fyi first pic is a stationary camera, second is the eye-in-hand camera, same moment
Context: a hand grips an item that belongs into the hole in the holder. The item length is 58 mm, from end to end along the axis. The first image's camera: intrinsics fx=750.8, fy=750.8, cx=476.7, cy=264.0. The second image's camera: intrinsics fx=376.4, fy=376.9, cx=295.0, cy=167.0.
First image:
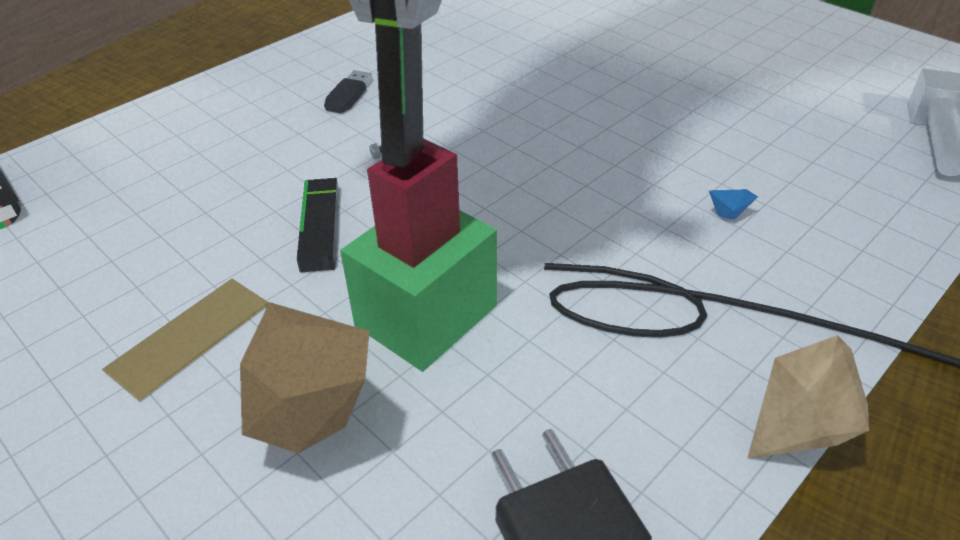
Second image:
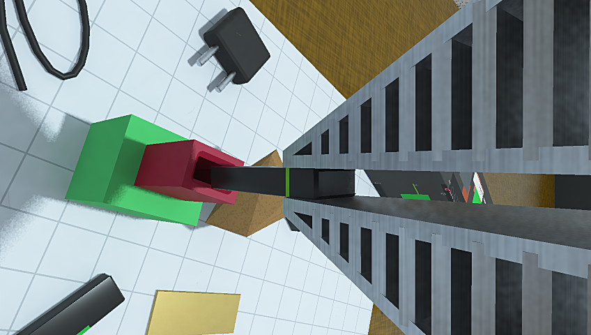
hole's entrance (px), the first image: (412, 161)
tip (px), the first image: (403, 157)
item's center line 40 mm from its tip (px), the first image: (399, 37)
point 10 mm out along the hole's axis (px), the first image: (410, 136)
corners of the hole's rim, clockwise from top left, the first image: (386, 167), (419, 146), (438, 155), (405, 177)
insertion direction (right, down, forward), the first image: [0.02, 0.73, 0.68]
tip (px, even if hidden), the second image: (228, 176)
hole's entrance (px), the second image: (215, 173)
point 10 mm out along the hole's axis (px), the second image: (232, 173)
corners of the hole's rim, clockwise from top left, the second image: (201, 155), (233, 169), (228, 190), (195, 178)
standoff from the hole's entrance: 3.4 mm
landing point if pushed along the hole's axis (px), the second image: (222, 176)
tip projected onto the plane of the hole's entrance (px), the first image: (404, 166)

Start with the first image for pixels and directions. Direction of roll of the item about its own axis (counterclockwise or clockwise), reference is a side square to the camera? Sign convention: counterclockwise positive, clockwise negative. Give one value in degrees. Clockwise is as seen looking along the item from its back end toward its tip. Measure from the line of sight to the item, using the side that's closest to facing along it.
-26

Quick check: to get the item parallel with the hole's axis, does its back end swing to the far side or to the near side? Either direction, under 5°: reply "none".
near side

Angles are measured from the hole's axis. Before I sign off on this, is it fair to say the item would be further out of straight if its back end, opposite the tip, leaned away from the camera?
Yes

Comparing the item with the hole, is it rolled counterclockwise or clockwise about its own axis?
counterclockwise

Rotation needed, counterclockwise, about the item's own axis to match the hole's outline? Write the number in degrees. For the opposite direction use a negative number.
-19

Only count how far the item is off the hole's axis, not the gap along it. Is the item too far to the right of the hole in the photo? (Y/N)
N

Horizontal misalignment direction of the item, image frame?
left

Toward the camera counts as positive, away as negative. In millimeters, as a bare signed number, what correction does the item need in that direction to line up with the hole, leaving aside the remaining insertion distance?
-2.4
